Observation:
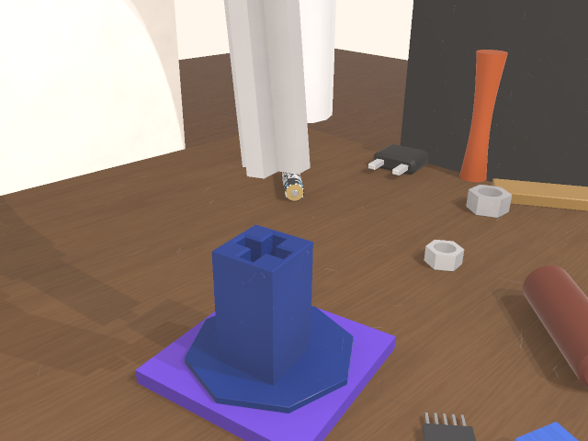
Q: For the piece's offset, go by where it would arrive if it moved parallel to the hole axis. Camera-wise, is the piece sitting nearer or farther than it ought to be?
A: nearer
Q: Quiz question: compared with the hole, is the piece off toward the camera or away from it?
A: Toward it
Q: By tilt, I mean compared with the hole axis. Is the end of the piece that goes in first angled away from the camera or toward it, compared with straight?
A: toward
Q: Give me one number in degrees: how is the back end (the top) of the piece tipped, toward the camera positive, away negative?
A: -4°
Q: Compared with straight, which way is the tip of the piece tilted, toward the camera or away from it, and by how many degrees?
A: Toward the camera, 4°
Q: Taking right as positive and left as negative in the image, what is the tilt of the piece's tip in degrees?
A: 5°
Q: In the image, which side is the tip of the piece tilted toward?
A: Right
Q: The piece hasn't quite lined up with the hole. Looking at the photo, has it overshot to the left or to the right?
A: It has overshot to the right.
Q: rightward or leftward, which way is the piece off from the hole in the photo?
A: rightward
